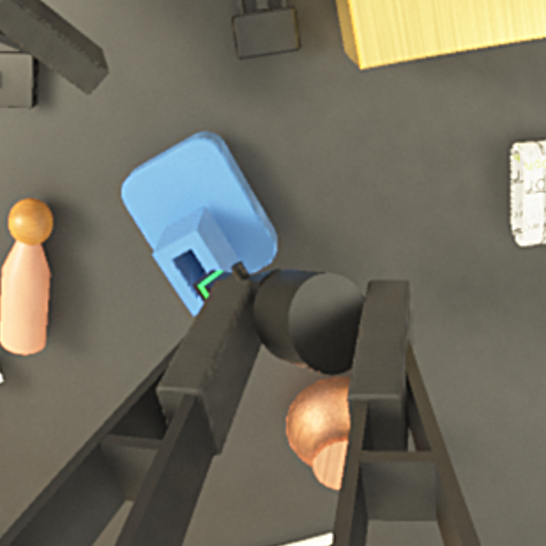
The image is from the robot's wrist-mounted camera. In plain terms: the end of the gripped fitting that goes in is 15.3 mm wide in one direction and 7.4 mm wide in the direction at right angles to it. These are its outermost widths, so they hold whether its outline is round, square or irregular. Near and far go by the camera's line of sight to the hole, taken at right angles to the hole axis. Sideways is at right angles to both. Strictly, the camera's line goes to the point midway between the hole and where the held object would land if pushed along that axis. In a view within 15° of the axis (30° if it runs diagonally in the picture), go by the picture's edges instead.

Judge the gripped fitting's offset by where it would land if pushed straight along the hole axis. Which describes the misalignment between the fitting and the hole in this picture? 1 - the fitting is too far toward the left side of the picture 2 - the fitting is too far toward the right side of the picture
2

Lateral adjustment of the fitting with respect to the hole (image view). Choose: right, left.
Left

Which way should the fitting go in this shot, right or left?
It should go left.

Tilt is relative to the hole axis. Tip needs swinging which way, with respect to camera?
Toward the camera.

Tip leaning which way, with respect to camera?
Away from the camera.

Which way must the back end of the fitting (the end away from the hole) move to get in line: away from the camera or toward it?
Away from the camera

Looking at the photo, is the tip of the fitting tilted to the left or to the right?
To the left.

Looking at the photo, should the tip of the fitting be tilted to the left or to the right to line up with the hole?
To the right.

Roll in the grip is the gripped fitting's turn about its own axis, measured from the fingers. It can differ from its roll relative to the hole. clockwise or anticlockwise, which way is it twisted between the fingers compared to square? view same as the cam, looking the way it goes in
anticlockwise
